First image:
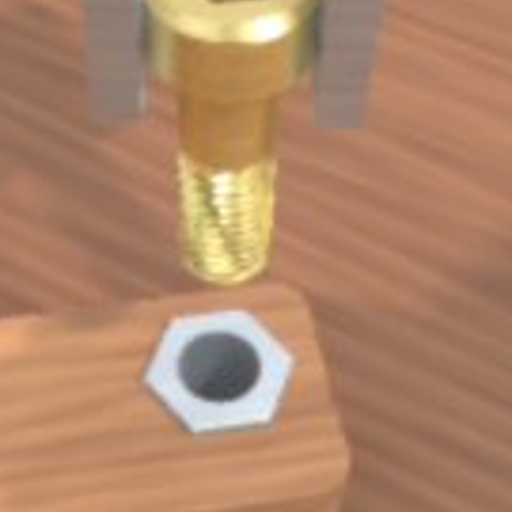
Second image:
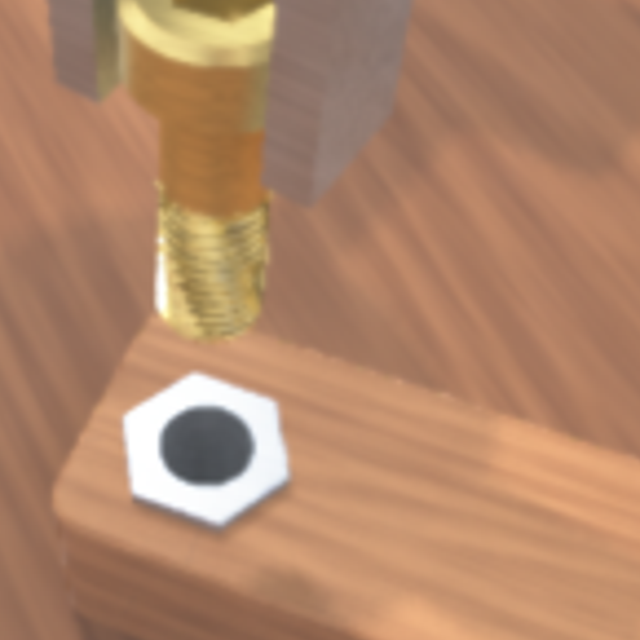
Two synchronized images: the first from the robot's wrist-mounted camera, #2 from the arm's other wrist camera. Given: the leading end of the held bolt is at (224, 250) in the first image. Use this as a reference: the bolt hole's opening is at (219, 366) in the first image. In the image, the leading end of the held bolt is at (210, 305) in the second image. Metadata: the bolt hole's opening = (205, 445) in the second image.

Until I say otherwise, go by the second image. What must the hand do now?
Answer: It's lined up and straight, so push it straight in.
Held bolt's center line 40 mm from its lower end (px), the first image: (230, 15)
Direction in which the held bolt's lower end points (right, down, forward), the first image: [0.01, 0.58, 0.82]
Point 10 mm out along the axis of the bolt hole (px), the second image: (207, 404)
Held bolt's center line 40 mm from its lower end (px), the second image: (221, 34)
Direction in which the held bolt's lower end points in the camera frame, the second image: [0.00, 0.57, 0.82]
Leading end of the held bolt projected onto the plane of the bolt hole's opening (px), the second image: (206, 442)
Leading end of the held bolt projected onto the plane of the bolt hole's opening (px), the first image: (220, 368)
